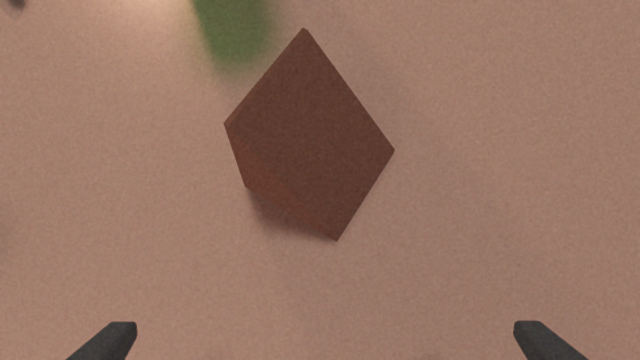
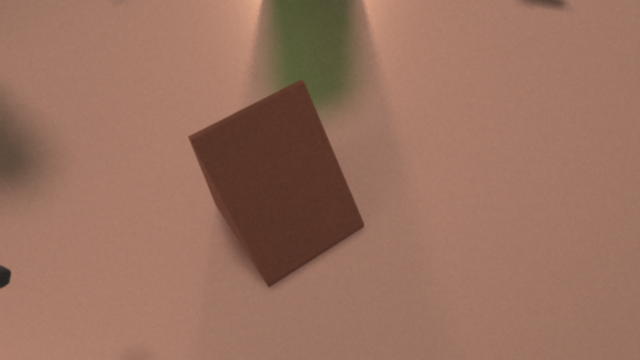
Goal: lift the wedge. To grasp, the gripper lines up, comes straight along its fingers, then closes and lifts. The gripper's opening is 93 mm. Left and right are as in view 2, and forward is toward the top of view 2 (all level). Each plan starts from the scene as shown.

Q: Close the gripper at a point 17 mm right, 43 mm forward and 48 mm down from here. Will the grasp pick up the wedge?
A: No

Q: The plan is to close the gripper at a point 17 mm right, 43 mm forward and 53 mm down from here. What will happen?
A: It slips out as the fingers close.

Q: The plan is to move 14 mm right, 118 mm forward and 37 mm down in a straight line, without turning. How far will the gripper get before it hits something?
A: All the way

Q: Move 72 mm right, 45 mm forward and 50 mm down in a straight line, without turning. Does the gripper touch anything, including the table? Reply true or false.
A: true

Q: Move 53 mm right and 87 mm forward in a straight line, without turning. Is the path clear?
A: Yes
